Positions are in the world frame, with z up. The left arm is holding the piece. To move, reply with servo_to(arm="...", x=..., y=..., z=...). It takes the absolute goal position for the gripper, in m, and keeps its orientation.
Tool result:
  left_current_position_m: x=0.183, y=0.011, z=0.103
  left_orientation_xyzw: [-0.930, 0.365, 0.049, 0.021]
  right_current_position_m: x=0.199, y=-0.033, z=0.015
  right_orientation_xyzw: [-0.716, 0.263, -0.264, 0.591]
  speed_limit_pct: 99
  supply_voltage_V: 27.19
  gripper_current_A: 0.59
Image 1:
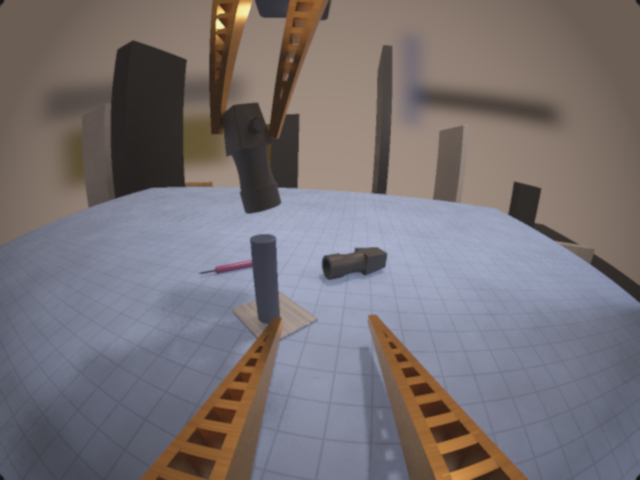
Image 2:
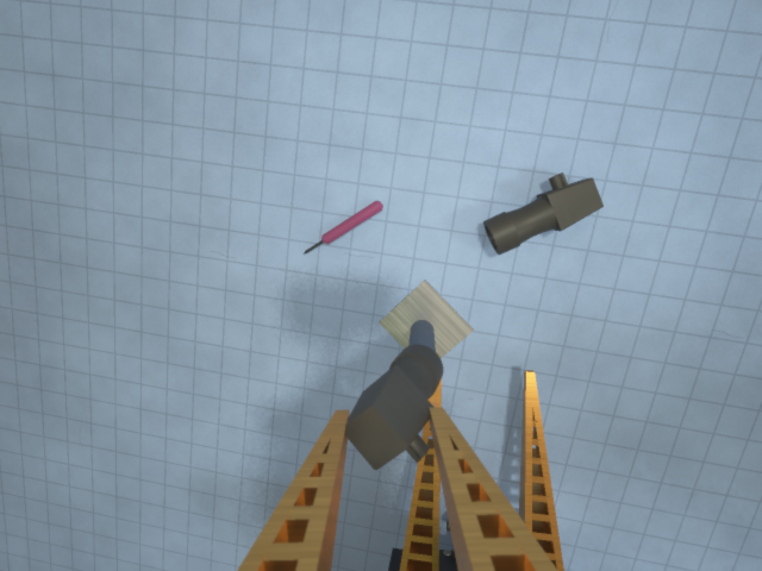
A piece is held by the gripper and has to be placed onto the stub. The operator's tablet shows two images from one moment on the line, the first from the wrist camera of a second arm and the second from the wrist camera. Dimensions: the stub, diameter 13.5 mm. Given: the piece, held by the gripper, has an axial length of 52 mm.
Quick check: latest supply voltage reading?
27.19 V
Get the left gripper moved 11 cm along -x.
servo_to(arm="left", x=0.073, y=0.011, z=0.103)
